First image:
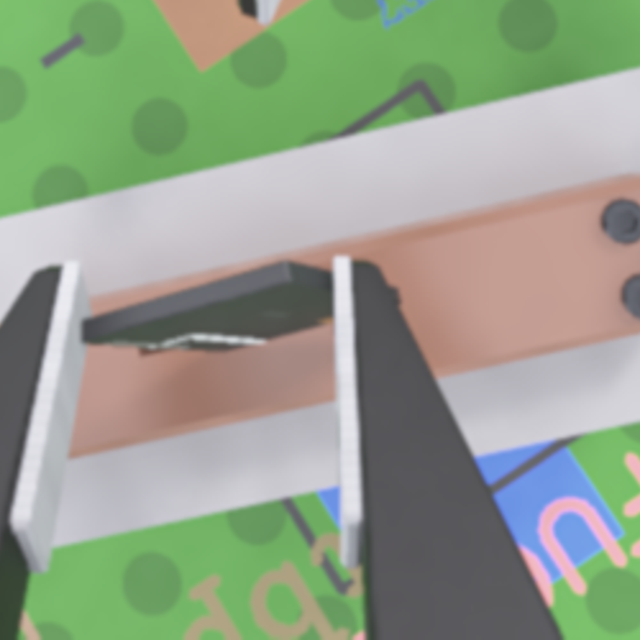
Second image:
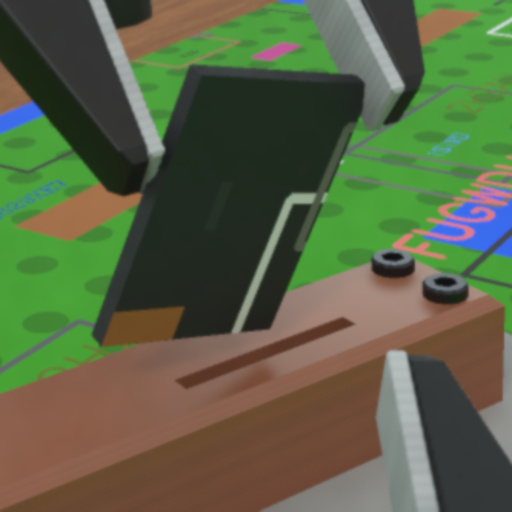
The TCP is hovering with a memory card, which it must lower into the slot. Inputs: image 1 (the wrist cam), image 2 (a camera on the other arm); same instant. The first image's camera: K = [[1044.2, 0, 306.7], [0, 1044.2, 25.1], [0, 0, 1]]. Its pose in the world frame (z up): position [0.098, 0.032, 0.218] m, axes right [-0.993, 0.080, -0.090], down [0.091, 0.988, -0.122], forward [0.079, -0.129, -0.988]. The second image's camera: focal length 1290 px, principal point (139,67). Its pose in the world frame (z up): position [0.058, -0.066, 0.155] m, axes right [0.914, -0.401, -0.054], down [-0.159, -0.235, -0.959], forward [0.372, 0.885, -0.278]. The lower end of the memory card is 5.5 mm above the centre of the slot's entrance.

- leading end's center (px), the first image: (309,320)
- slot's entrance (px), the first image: (229,327)
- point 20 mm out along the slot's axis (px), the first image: (199,357)
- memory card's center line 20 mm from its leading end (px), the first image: (233,310)
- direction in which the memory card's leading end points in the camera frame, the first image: [0.40, 0.30, 0.87]
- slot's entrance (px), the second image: (268,351)
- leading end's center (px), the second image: (184,333)
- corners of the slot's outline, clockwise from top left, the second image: (173,380), (342,316), (356,324), (186,389)
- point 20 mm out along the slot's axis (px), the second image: (263,187)
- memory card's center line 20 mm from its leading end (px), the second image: (246,175)
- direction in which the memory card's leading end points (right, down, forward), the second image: [-0.31, 0.89, 0.34]
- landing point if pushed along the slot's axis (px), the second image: (186,378)
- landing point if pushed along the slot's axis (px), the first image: (313,313)
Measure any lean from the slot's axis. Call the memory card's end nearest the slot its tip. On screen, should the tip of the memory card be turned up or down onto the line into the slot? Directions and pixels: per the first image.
up
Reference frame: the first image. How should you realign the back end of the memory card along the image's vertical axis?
Tilt it down
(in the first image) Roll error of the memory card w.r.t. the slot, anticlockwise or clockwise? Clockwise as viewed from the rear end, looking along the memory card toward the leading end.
anticlockwise
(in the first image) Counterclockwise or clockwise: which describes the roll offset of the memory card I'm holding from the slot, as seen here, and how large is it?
Counterclockwise, 2°.
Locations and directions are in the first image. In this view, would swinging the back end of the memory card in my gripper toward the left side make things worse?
Yes
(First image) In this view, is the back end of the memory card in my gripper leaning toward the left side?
Yes
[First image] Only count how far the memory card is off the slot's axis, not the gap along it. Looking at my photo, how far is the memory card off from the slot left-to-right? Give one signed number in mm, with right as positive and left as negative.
+10.7 mm
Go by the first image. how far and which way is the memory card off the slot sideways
10.7 mm right
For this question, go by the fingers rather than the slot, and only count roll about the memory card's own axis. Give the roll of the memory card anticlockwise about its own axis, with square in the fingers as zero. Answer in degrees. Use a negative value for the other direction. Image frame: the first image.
11
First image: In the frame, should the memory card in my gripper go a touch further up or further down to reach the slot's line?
down
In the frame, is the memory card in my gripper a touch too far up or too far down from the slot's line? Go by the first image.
up
